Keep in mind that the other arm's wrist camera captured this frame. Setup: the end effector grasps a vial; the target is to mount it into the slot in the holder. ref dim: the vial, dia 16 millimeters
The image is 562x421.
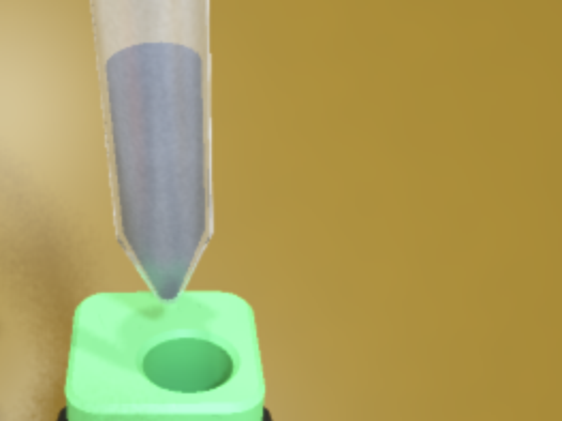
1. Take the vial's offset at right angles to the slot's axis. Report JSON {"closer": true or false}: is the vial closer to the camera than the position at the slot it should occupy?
{"closer": false}
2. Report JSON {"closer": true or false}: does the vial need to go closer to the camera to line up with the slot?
{"closer": true}
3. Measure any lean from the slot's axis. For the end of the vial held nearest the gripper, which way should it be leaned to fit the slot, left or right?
right
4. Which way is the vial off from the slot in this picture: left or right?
left
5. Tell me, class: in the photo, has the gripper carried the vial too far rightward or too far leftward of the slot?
It has carried it too far leftward.
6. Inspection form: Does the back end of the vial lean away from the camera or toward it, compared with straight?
The back end leans 7° toward the camera.
